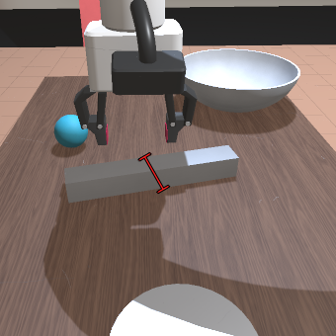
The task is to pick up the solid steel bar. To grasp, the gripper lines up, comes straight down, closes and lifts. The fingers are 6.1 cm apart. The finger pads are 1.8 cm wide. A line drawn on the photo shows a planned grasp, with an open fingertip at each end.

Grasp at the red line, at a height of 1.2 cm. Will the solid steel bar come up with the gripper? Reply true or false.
true
